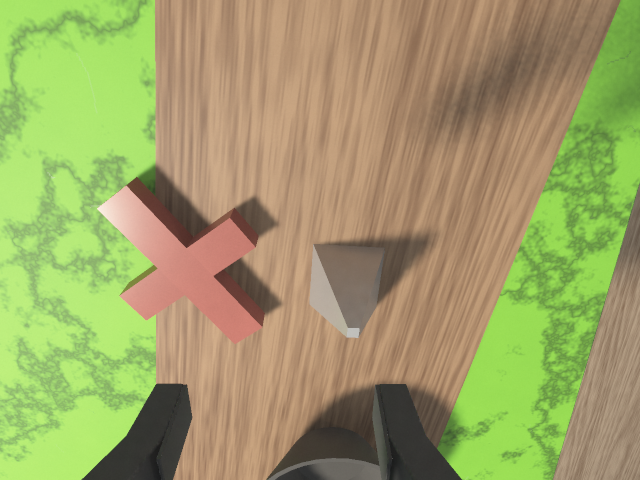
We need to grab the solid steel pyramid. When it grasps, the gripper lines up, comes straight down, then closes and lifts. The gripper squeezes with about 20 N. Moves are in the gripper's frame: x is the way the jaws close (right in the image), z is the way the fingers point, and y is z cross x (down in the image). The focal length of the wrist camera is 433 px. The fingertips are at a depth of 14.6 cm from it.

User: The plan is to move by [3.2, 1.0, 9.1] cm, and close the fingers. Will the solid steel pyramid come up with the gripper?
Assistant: No.

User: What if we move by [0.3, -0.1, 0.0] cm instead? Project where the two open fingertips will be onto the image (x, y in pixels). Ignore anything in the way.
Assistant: [198, 398] and [382, 398]

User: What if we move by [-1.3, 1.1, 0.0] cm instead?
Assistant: [156, 424] and [334, 424]

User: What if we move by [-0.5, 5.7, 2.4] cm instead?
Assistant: [209, 452] and [348, 452]

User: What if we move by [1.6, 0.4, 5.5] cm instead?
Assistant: [256, 314] and [391, 315]

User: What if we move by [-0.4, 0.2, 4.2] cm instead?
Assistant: [206, 327] and [352, 327]

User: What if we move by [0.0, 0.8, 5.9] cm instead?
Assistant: [224, 315] and [356, 316]

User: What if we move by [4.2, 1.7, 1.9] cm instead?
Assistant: [314, 395] and [470, 395]
